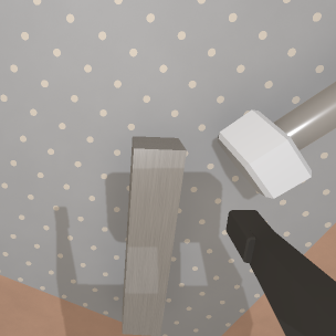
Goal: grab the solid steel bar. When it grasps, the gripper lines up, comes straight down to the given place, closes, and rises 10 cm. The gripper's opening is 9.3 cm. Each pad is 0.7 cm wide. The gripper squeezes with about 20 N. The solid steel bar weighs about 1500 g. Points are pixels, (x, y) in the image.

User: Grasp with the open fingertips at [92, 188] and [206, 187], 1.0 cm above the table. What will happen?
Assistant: It swings in the fingers, since they grip too far from its center of mass.
